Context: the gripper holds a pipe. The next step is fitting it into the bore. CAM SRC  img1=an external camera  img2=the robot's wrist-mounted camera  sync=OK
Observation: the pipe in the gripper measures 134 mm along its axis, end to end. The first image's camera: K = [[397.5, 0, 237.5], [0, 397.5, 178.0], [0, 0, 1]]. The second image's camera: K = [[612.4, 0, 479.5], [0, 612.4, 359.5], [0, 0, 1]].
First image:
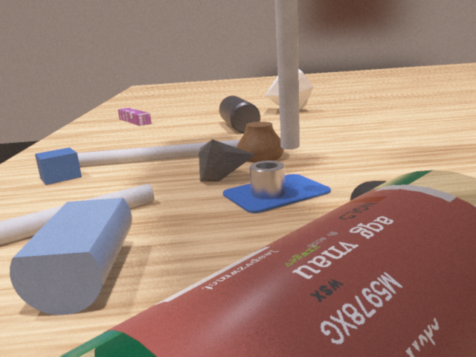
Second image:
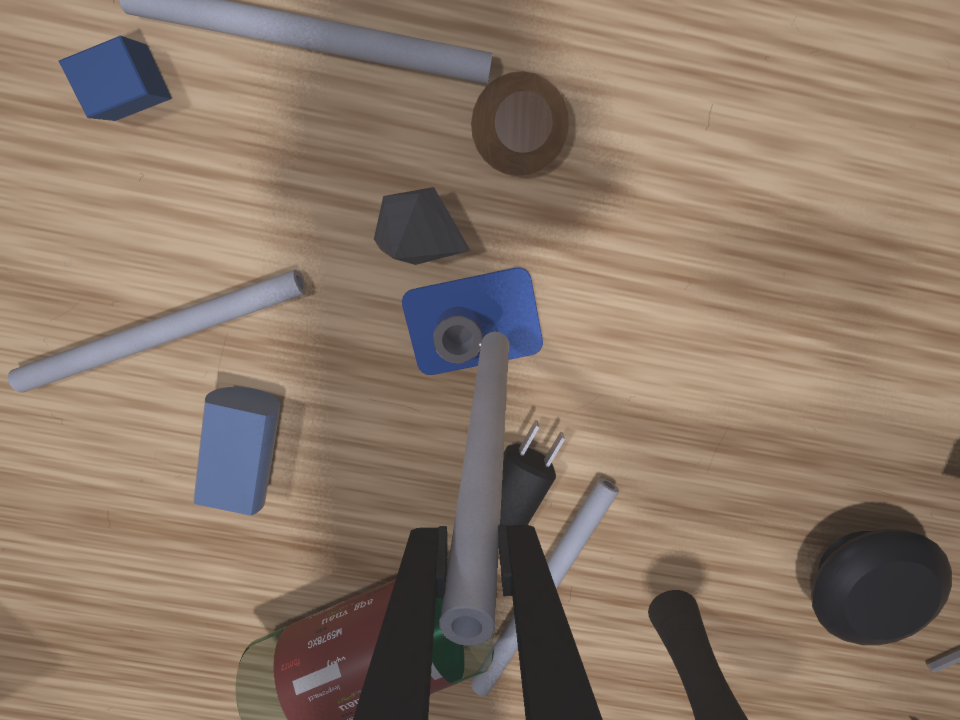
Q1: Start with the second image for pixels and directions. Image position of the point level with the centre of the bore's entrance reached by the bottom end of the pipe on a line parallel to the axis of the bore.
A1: (494, 337)

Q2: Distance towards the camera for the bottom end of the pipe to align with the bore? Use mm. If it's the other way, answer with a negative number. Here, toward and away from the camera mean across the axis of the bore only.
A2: -1.1

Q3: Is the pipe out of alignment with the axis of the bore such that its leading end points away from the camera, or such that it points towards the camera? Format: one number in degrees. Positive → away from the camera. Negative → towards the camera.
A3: -8

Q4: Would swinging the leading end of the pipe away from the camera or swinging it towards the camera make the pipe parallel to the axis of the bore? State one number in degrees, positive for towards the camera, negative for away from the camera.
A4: -8

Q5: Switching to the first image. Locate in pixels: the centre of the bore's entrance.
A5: (267, 165)

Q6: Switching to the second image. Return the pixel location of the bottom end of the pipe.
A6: (495, 344)

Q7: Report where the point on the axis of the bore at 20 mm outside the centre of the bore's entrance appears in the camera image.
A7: (456, 355)

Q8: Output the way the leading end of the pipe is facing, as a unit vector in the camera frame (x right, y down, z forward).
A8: [0.06, -0.43, 0.90]

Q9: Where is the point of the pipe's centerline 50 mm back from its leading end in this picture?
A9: (488, 409)

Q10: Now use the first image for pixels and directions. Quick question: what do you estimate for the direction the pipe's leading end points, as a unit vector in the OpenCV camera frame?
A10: [0.09, 0.89, 0.45]

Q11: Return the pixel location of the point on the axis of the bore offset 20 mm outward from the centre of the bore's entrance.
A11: (265, 130)

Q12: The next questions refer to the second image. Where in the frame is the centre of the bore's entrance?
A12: (457, 340)

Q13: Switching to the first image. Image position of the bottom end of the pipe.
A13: (290, 145)

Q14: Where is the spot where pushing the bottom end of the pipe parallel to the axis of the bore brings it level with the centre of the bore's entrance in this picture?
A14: (290, 161)

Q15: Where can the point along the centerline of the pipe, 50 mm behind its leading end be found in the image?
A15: (287, 56)

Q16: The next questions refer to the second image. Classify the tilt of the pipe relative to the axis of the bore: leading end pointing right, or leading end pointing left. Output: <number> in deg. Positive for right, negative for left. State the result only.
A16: +4

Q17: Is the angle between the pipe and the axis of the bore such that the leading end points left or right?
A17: right
